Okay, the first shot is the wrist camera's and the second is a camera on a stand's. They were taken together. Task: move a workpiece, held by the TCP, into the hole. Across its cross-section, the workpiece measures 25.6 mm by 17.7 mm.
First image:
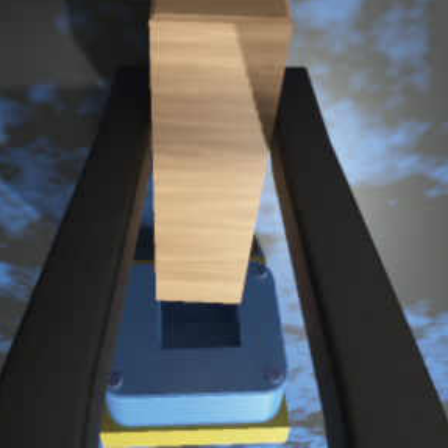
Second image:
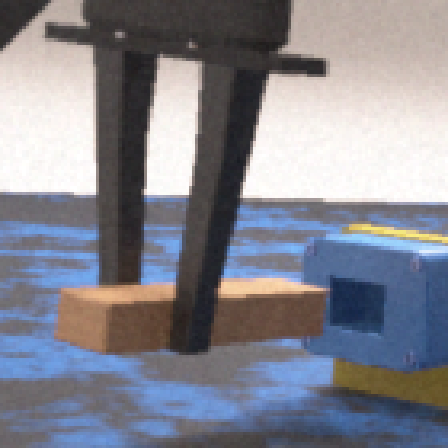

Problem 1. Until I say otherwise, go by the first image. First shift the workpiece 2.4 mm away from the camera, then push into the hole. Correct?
No. Turn the workpiece 3.3° counterclockwise, as seen from its rear end. Then make that move, and slide it straight in.
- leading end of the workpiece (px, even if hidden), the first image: [198, 276]
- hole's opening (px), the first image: [198, 318]
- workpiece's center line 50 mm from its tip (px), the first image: [205, 180]
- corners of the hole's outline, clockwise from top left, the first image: [159, 293], [235, 291], [240, 345], [159, 348]
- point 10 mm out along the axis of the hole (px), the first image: [199, 305]
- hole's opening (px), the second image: [355, 306]
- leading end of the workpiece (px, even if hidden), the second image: [301, 306]
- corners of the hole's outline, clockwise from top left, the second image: [329, 276], [385, 285], [381, 336], [326, 326]
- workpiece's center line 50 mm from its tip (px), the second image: [208, 313]
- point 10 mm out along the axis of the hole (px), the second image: [339, 308]
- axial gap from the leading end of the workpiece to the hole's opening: 33.9 mm
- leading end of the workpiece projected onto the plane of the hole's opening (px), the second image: [356, 300]
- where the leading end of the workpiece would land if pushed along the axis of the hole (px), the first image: [197, 325]
